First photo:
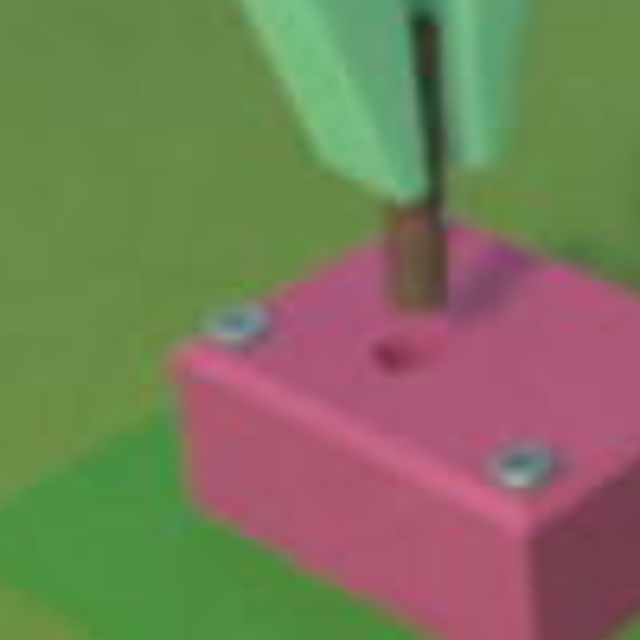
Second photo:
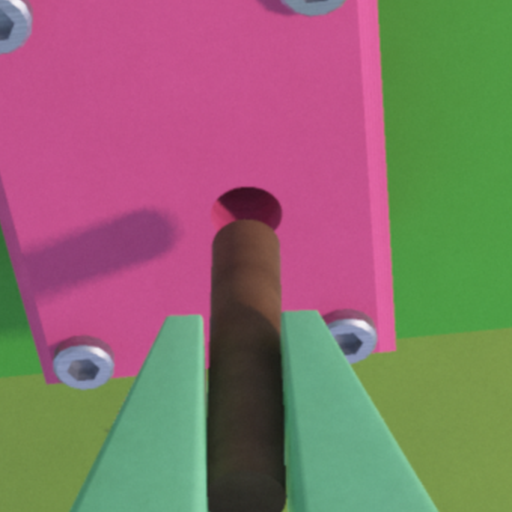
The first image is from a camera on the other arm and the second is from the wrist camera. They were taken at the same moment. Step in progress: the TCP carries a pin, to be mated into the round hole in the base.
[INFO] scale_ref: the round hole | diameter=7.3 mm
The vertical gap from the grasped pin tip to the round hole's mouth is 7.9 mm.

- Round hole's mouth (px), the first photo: (407, 352)
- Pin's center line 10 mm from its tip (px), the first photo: (414, 220)

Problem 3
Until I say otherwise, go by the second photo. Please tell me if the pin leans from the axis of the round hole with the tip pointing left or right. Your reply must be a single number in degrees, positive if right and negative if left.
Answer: 2

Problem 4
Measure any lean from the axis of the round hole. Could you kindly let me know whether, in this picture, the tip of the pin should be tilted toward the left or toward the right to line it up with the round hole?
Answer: The tip should be tilted toward the left.
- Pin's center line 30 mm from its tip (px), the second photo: (245, 470)
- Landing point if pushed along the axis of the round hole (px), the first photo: (423, 360)
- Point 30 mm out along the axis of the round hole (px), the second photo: (256, 433)
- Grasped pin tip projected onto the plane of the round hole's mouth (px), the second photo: (243, 195)
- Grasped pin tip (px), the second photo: (245, 247)
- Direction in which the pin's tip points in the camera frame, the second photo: [0.04, -0.67, 0.74]
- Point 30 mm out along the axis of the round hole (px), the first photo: (382, 113)
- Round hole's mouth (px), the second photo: (246, 214)

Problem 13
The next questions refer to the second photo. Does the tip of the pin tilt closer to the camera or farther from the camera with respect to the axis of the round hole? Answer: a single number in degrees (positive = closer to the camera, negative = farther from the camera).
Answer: -3

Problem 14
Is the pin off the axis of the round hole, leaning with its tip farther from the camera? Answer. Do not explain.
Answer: Yes
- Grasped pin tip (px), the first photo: (417, 298)

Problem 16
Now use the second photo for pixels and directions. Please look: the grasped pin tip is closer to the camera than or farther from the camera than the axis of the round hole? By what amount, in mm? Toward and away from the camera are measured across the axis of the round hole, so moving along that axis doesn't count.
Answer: Closer, 2 mm

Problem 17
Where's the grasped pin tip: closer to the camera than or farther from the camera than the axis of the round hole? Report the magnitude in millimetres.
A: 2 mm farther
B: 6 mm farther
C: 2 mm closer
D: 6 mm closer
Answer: C
